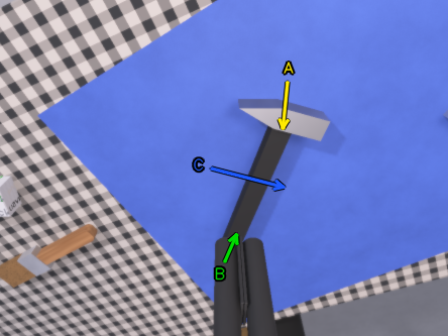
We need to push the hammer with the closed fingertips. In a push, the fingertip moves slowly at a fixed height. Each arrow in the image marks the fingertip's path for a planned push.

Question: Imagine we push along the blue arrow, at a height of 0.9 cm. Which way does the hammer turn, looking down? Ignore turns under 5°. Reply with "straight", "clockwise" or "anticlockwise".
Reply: anticlockwise
